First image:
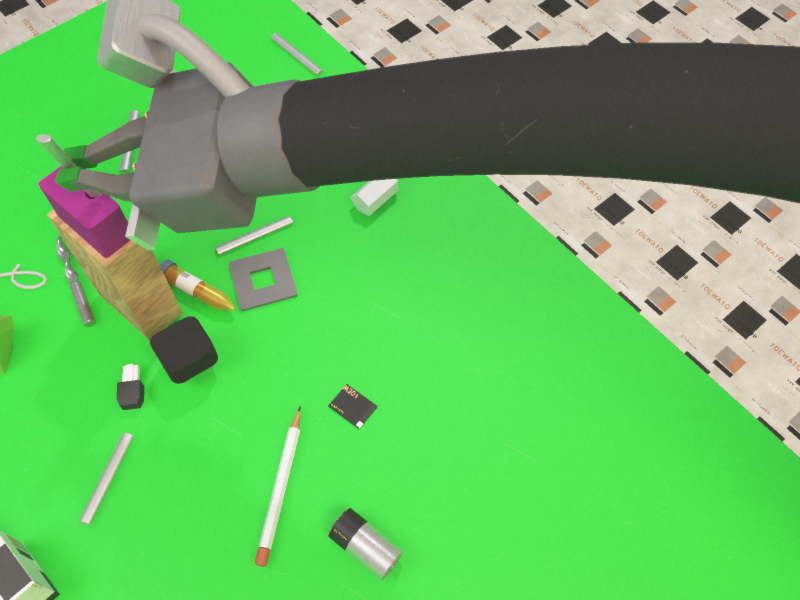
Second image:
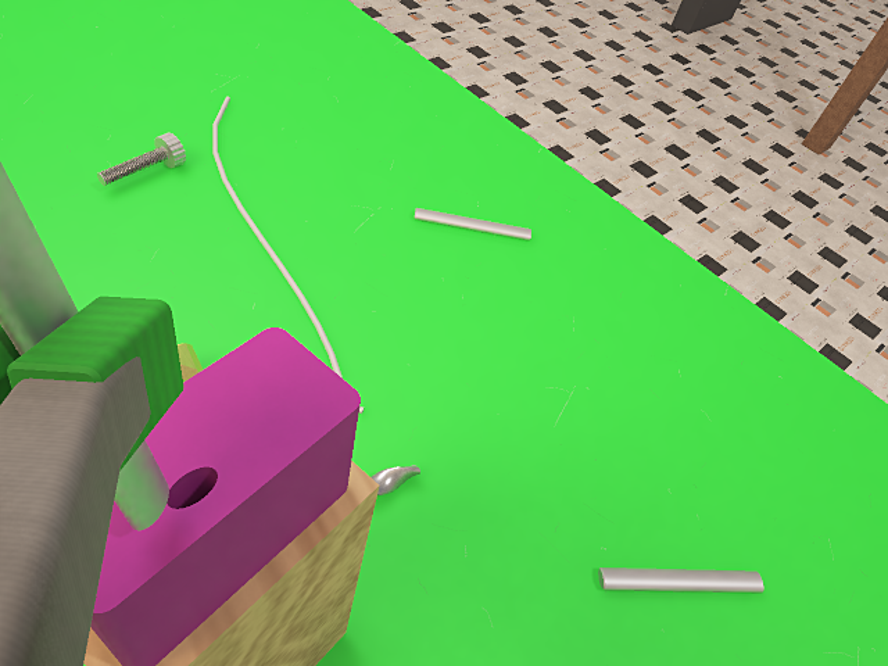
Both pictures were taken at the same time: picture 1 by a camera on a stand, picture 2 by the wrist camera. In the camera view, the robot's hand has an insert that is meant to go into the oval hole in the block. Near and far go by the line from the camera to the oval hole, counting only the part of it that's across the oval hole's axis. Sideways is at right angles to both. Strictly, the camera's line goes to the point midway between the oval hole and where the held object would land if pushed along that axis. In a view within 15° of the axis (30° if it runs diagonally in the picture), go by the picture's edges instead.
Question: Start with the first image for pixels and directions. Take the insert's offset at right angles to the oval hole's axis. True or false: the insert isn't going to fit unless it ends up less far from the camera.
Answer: False
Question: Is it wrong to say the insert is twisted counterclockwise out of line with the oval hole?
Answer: No
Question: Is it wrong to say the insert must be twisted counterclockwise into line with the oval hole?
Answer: Yes
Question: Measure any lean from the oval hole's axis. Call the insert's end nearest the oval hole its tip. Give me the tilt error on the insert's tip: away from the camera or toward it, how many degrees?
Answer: Away from the camera, 6°
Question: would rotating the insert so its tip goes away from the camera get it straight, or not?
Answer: no
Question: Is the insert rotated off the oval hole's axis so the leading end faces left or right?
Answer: Right
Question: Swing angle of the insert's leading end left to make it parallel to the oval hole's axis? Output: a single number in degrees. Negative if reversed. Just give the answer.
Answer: +9
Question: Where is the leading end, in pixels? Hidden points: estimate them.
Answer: [95, 194]
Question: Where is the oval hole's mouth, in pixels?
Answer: [90, 194]
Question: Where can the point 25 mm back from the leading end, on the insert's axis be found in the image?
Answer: [79, 176]
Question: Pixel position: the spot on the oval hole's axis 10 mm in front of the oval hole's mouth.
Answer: [85, 185]
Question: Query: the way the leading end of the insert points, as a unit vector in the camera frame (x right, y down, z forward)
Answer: [0.07, 0.33, 0.94]
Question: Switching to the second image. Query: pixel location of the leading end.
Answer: [150, 505]
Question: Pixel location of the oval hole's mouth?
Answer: [192, 487]
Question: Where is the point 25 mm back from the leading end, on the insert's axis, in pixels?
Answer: [93, 407]
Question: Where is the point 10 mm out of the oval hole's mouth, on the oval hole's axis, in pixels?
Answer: [186, 458]
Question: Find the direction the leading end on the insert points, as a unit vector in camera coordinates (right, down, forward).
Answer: [-0.01, 0.70, 0.71]
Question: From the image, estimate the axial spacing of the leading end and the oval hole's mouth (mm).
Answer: 6.5
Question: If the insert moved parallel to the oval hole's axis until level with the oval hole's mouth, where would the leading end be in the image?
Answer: [156, 522]
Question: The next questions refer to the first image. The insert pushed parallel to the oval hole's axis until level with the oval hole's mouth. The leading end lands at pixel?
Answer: [98, 199]
